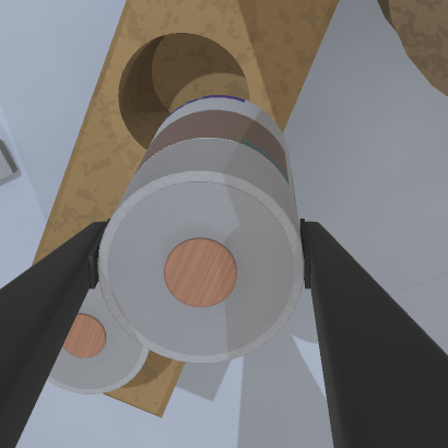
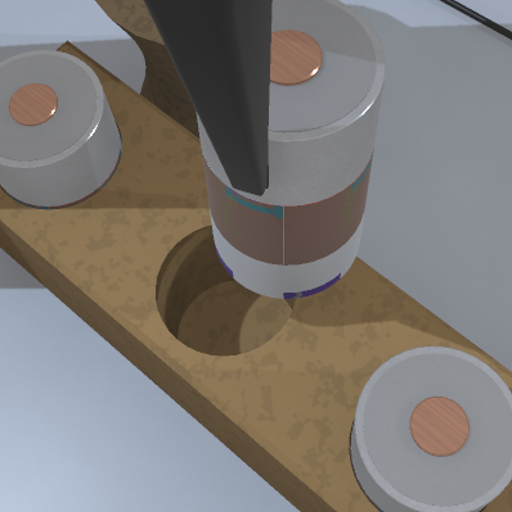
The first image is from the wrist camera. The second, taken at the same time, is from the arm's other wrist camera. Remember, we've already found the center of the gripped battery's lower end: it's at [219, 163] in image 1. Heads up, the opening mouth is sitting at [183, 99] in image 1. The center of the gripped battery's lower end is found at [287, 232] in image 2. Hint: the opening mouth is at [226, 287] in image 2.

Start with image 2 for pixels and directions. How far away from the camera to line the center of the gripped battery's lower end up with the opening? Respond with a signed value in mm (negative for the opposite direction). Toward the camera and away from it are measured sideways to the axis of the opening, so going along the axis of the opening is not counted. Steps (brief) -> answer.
Image 2: tip at [287, 232], opening at [226, 287]
Image 1: tip at [219, 163], opening at [183, 99]
Let g be the gap along the axis, d the offset away from image 2's camera, and s the offset to the right in image 2
s ≈ 15.8 mm
In image 2 it looks 8.6 mm out along the axis: 0.36 g + 0.93 d - 0.09 s = 8.6
In image 1 it looks 5.6 mm out along the axis: 0.27 g - 0.9 d + 0.35 s = 5.6
Solving: g = 15.8 mm, d = 4.7 mm
Final answer: -4.7
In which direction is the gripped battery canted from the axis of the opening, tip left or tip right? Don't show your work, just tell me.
left
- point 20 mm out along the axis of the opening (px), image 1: [167, 116]
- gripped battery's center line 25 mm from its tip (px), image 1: [213, 197]
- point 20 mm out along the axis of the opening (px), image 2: [218, 254]
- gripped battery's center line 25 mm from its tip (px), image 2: [287, 173]
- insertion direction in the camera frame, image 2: [0.03, 0.46, 0.89]
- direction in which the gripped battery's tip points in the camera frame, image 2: [0.00, 0.53, 0.85]
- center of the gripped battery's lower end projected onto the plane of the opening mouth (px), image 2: [288, 259]
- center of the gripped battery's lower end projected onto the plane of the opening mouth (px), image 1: [227, 145]
